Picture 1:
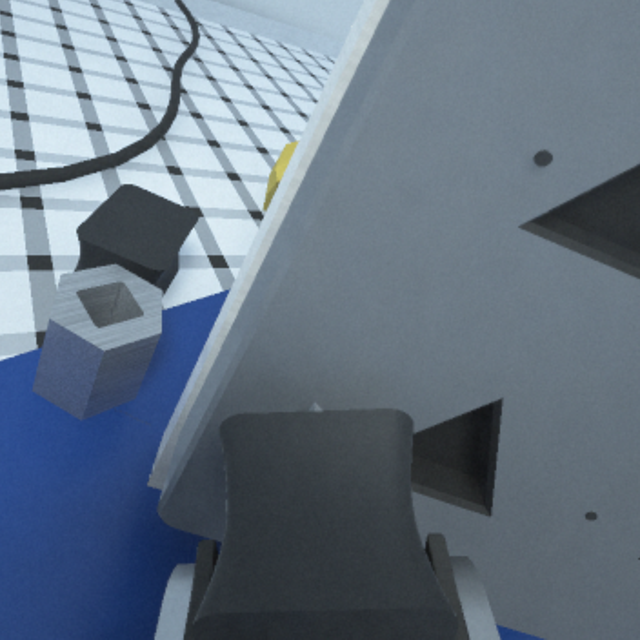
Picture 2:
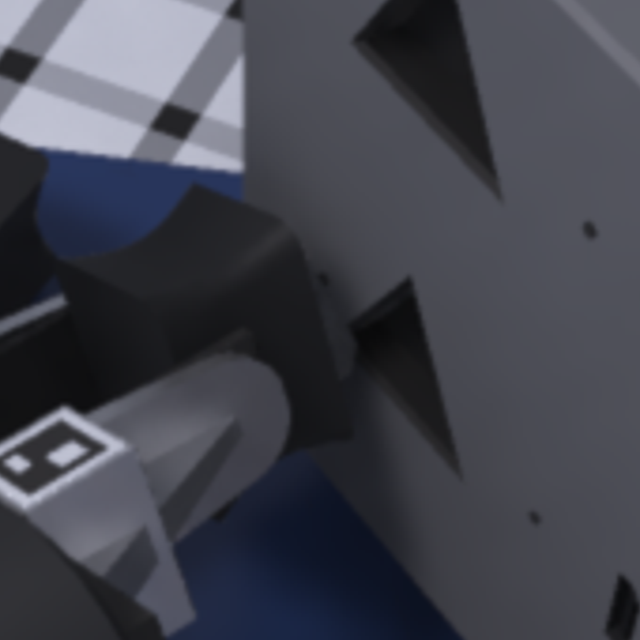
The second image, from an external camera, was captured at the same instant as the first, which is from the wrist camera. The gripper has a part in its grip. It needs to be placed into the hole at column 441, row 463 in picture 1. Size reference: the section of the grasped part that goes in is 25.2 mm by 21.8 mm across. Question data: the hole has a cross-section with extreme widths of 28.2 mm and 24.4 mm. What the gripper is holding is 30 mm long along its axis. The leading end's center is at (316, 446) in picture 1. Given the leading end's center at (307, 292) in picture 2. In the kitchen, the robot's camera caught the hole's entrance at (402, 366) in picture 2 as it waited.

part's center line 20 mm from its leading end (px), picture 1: (322, 583)
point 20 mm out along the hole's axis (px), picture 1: (468, 599)
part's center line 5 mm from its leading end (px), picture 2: (280, 308)
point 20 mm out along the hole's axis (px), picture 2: (281, 429)
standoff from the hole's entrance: 1.0 mm
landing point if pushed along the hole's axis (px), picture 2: (313, 289)
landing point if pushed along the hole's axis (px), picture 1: (317, 440)
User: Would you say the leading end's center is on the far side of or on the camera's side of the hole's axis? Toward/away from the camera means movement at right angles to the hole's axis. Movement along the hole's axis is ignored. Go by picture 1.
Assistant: camera's side
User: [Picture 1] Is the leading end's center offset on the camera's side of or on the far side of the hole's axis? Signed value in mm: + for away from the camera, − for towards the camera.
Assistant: -6.9
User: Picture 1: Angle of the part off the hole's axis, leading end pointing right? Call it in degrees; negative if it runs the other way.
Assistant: -3.6
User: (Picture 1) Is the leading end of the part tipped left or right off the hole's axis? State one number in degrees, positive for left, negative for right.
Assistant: +3.6
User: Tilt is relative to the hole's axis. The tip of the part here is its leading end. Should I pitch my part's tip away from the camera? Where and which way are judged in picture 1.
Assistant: Yes.
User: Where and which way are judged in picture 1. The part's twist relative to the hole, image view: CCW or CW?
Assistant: CCW
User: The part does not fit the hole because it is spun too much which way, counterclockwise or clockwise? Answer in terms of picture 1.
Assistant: counterclockwise
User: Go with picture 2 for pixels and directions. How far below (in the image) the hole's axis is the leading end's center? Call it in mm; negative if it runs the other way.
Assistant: -14.9
